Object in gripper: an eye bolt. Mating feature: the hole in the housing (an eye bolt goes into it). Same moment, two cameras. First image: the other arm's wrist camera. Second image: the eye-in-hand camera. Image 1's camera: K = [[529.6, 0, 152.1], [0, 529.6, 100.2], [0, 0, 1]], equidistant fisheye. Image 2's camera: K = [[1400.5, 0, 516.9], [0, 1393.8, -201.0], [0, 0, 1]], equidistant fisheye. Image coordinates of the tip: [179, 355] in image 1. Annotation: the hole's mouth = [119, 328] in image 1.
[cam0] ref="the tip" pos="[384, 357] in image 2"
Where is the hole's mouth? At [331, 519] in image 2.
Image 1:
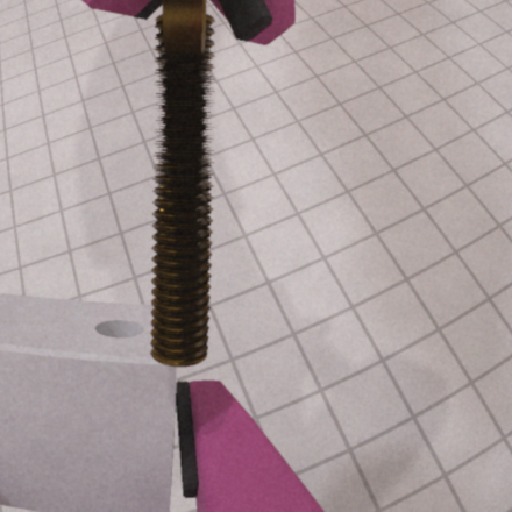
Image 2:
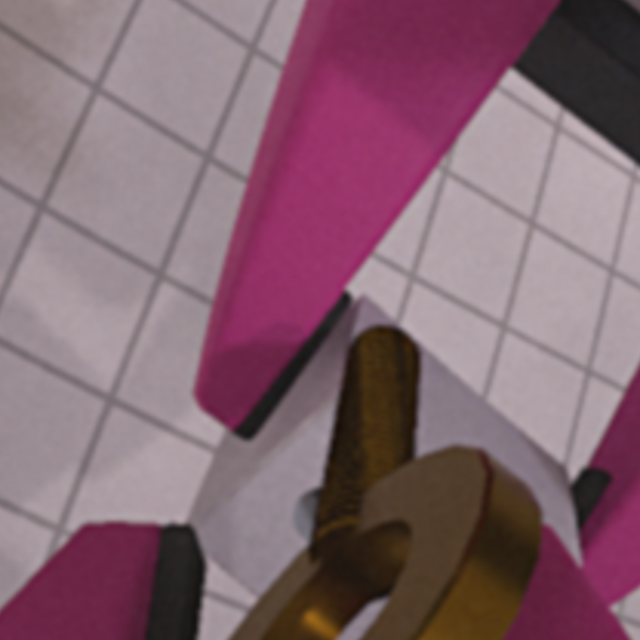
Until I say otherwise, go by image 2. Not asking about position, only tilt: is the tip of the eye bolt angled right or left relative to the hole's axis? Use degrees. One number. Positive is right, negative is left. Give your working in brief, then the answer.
Tip at [384, 357]
30 mm back along its center line: [362, 531]
If it were straight, that would be at [350, 535]
The difference has a component of 10.3 px right
At about 17.19 px/mm, that's 10.3 / 17.19 = 0.6 mm
Its back end leans asin(0.6 / 30) = 1° that way, so its tip points left
=> -1

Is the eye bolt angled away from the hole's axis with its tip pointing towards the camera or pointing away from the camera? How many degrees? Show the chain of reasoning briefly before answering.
If it were straight, the eye bolt would be seen about 22° from end-on
It's seen about 21° from end-on
Its back end leans 22 - 21 = 1° towards the camera, so its tip points away from the camera
=> Away, 1°

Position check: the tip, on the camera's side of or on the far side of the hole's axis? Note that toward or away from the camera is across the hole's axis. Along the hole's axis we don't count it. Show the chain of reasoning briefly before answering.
Image 2: tip at [384, 357], hole at [331, 519]
Image 1: tip at [179, 355], hole at [119, 328]
Let g be the gap along the axis, d the offset away from image 2's camera, and s the offset to the right in image 2
s ≈ 1.5 mm
In image 2 it looks -13.7 mm out along the axis: 0.48 g + 0.88 d - 0.01 s = -13.7
In image 1 it looks -2.8 mm out along the axis: 0.93 g + 0.33 d - 0.16 s = -2.8
Solving: g = 3.4 mm, d = -17.4 mm
=> Camera's side
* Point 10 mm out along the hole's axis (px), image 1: [120, 257]
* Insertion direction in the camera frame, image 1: [-0.02, 1.00, -0.05]
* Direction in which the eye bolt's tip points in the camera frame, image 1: [-0.01, 1.00, -0.03]
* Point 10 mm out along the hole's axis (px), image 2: [318, 576]
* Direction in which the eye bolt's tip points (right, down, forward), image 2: [-0.05, 0.04, 1.00]
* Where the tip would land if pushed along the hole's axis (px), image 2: [387, 341]
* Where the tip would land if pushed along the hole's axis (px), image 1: [177, 385]

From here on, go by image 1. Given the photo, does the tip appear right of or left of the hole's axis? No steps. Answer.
Right

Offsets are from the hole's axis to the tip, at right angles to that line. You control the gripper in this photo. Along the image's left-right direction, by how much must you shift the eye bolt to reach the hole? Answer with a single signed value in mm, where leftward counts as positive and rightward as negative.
+6.9 mm
